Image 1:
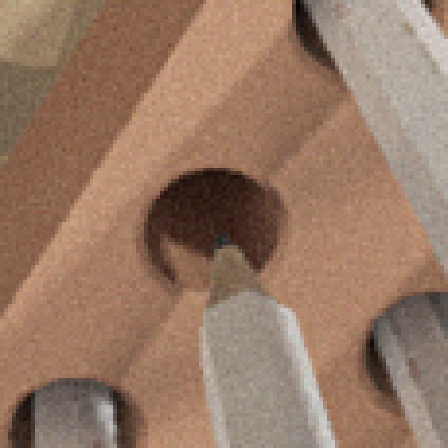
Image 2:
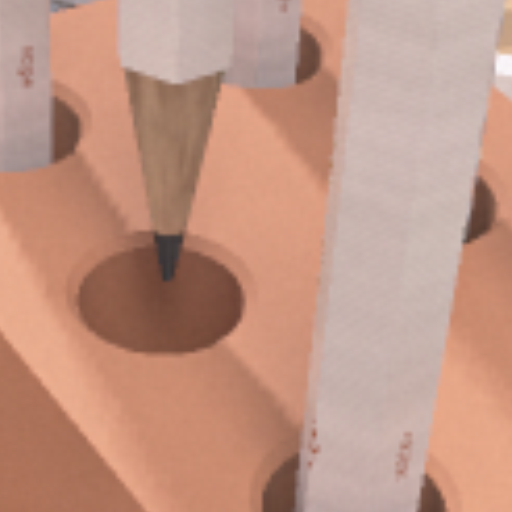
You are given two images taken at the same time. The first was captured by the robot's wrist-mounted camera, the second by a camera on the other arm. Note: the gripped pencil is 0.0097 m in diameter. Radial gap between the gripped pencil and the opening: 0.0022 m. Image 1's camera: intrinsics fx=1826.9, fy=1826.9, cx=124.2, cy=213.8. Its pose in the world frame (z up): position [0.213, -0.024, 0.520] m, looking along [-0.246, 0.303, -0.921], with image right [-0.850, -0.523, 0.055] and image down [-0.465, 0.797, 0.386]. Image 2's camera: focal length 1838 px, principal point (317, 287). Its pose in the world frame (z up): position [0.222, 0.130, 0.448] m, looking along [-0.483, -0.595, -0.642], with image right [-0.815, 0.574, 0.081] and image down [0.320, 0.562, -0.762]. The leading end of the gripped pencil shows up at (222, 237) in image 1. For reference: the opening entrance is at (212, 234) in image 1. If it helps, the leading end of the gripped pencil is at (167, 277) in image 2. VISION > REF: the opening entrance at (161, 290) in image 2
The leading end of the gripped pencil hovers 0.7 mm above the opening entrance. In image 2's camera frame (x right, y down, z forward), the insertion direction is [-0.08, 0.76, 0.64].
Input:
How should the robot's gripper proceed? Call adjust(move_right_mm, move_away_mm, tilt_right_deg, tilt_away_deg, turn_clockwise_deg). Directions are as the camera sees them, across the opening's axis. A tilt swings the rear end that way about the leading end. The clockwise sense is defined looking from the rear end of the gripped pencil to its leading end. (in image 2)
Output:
adjust(-0.4, -0.8, 0, 0, 0)
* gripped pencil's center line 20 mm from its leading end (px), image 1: (243, 322)
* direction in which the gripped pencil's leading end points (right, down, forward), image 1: [-0.05, -0.38, 0.92]
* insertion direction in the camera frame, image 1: [-0.06, -0.39, 0.92]
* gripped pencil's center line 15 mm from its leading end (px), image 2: (172, 131)
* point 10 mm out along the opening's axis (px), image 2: (165, 194)
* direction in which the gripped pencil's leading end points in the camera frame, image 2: [-0.08, 0.76, 0.65]
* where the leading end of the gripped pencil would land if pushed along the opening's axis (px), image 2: (167, 284)
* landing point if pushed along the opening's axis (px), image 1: (221, 235)
